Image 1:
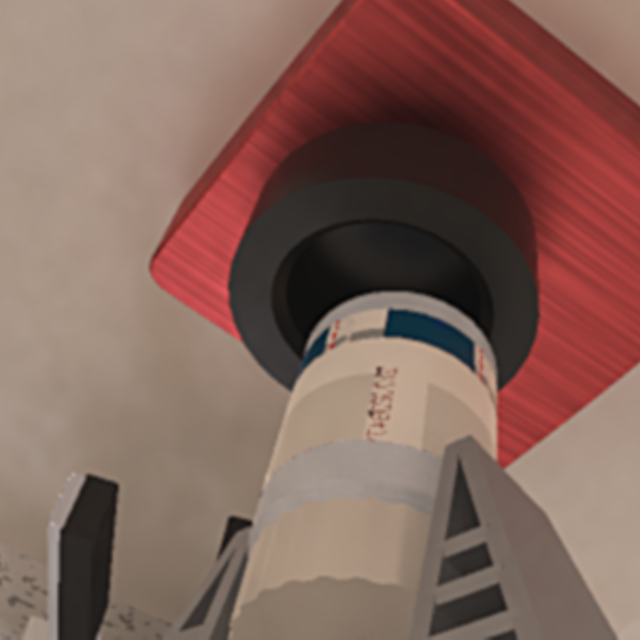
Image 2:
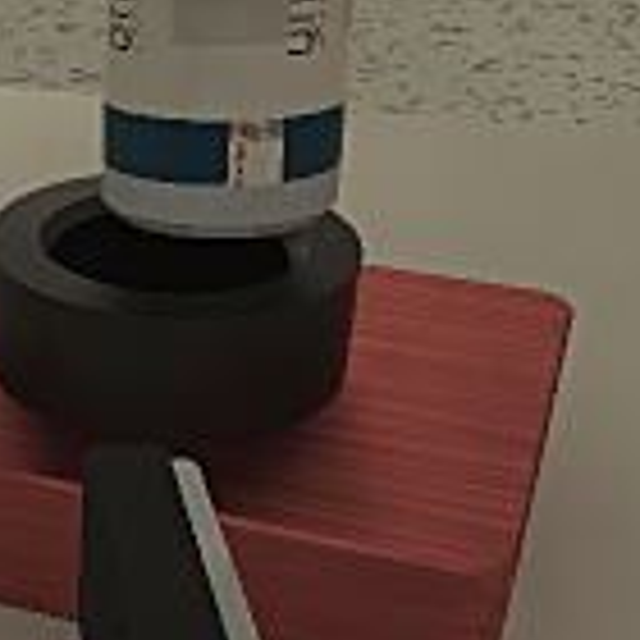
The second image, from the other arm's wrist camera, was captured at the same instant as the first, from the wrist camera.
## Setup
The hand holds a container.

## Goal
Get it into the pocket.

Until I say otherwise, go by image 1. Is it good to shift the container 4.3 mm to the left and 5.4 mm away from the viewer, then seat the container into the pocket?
Not yet. That move goes the wrong way. Swing the container's rear end 7 deg away from the viewer, pivoting on its leading end. Shift the container 4.3 mm to the left and 5.4 mm toward the viewer. Then push it straight in.

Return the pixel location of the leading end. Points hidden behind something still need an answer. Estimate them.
(400, 366)

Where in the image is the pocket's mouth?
(381, 312)

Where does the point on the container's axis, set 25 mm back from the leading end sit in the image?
(384, 472)

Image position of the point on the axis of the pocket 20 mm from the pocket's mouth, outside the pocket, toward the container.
(365, 401)

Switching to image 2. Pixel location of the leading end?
(218, 210)

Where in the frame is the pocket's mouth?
(171, 237)

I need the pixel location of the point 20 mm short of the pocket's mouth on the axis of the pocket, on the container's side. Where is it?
(182, 86)

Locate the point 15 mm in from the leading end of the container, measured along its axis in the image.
(223, 89)

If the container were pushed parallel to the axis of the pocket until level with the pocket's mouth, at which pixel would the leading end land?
(214, 251)

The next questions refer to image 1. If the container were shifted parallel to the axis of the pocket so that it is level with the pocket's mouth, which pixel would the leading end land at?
(404, 343)

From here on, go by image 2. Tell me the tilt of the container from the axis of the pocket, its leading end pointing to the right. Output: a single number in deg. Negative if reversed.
2

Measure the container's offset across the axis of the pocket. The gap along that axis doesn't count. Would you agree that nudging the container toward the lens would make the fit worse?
Yes

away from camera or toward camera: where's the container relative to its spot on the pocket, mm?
toward camera, 4.0 mm
